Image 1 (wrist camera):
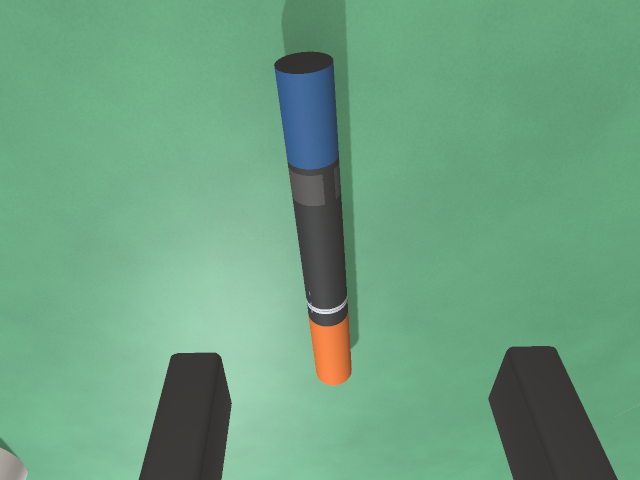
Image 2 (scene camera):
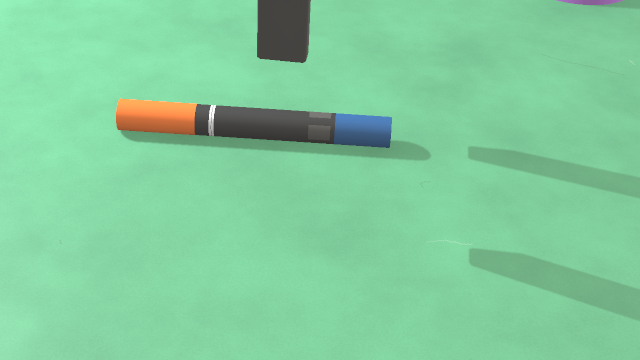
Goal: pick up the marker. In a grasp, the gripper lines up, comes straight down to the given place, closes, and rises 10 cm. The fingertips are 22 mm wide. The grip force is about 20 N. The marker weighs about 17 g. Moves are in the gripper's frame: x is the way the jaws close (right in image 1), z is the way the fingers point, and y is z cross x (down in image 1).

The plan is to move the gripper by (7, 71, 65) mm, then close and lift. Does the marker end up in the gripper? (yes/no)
yes

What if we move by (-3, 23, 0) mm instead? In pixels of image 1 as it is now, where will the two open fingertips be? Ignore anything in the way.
(228, 429) and (465, 424)

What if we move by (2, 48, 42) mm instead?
(265, 354) and (438, 351)

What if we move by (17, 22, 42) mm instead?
(304, 305) and (494, 302)

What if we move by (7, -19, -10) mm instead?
(245, 365) and (570, 359)

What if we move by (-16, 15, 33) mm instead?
(195, 314) and (401, 311)

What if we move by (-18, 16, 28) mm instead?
(187, 329) and (398, 325)
